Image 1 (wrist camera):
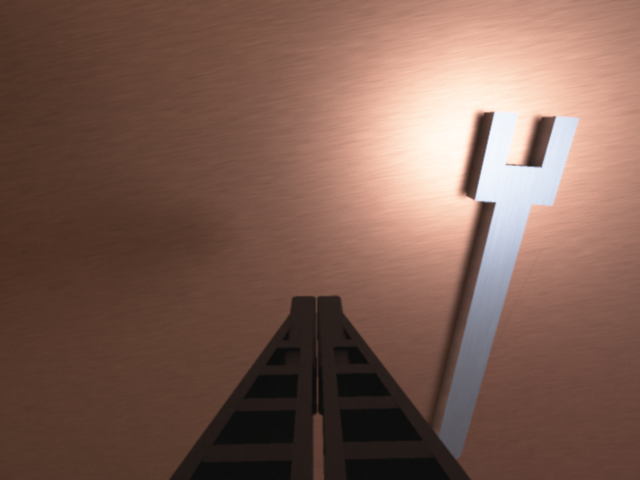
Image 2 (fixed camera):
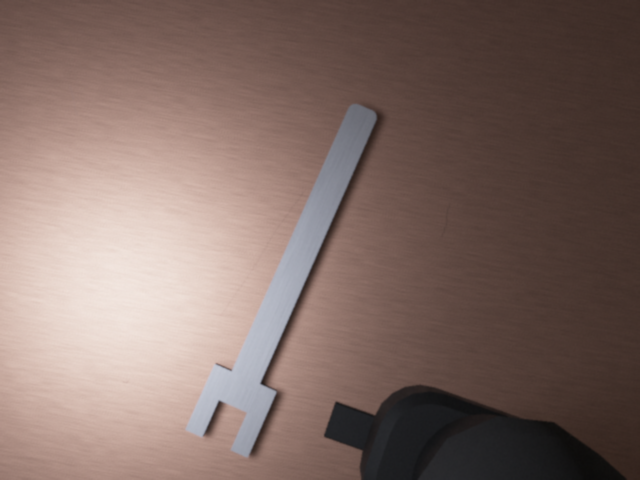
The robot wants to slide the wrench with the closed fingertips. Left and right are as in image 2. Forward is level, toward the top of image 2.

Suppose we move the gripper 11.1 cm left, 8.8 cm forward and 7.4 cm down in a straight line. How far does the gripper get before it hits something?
All the way
